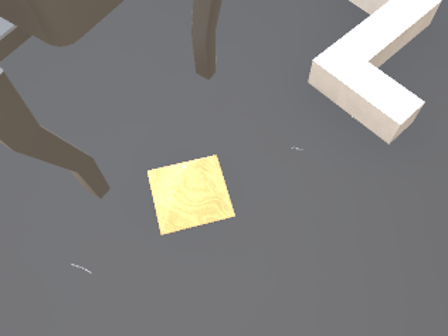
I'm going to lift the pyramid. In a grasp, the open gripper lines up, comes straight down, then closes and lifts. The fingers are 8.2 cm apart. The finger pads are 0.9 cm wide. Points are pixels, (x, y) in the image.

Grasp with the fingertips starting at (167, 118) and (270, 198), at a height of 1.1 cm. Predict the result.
The fingers miss it, and close on air.
